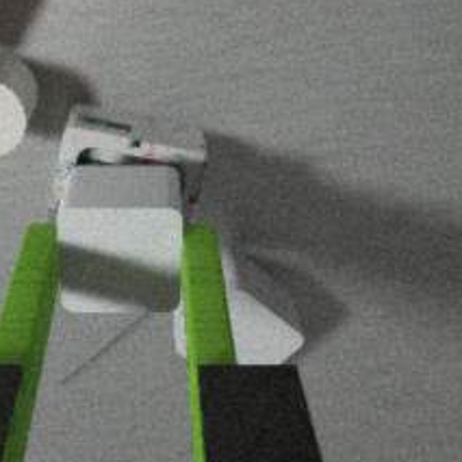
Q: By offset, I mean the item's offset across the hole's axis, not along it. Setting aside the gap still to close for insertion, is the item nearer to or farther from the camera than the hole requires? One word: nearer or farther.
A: nearer
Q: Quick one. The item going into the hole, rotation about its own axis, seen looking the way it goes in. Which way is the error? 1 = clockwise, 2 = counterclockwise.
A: 2
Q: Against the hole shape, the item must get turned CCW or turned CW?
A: CW
